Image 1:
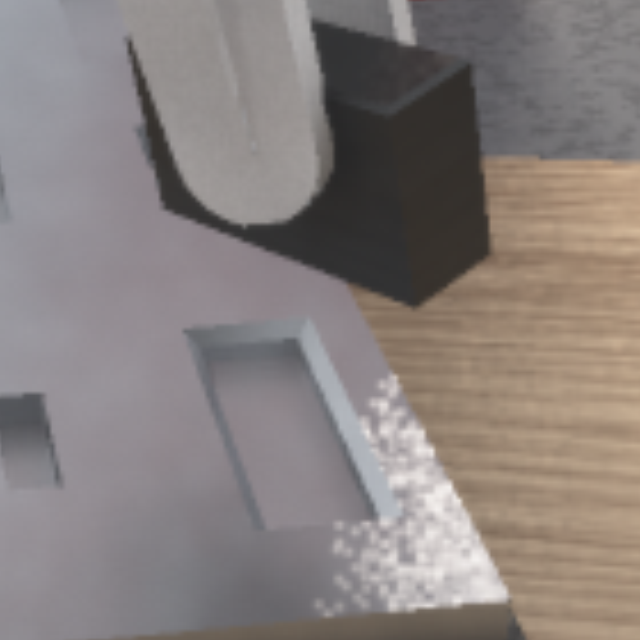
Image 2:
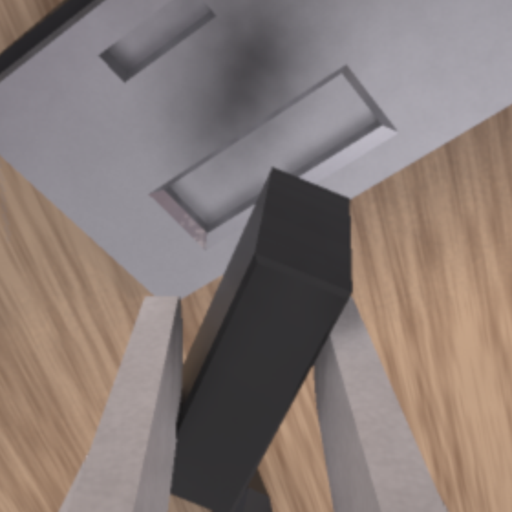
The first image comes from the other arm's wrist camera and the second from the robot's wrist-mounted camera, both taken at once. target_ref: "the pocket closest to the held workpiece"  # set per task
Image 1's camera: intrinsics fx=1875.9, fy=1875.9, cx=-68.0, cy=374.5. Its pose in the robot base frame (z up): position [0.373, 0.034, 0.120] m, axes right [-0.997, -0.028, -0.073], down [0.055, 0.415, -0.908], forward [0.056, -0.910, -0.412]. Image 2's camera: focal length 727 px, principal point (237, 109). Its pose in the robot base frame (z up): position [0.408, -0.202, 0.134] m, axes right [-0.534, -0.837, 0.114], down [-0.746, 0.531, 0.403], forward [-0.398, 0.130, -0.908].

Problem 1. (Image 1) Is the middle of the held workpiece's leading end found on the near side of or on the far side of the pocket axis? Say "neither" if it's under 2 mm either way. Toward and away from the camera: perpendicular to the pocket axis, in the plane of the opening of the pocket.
near side
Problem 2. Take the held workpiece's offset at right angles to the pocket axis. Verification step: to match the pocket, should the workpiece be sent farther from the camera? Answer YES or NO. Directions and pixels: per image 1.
YES
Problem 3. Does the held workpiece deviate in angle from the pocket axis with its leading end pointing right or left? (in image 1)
right
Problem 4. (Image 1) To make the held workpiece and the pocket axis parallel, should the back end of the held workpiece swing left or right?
right
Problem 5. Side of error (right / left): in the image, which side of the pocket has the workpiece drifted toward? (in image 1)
Right
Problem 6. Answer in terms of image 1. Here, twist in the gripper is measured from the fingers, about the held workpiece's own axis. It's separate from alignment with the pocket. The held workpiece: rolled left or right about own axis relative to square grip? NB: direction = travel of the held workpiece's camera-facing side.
left
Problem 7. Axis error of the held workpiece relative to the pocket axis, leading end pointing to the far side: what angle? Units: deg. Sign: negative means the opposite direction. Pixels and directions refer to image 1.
3.7
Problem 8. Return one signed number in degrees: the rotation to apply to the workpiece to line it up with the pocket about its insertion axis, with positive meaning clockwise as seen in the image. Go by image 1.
32.0
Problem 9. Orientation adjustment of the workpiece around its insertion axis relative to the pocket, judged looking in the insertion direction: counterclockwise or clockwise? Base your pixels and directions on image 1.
clockwise
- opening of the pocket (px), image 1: (284, 415)
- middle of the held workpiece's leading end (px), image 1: (318, 235)
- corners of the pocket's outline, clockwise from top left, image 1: (199, 334), (298, 325), (383, 508), (268, 519)
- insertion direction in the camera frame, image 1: [0.06, 0.84, 0.54]
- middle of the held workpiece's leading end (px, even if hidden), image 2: (260, 285)
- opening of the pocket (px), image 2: (270, 164)
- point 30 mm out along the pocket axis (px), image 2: (278, 271)
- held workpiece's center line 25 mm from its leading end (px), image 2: (241, 398)
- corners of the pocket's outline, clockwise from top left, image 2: (162, 195), (343, 78), (384, 131), (207, 239)
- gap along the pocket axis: 28.4 mm
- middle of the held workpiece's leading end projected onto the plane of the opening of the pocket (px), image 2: (257, 182)
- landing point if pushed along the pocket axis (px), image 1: (307, 434)
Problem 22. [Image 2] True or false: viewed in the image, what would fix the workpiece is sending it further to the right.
True
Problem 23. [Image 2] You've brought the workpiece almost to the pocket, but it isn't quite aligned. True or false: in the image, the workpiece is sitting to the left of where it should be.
True
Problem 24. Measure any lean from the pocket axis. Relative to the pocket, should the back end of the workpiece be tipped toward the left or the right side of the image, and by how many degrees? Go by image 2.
Toward the right side, 6.9 degrees
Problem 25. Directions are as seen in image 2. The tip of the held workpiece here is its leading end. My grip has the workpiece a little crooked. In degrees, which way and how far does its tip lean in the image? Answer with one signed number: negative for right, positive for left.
-6.9°
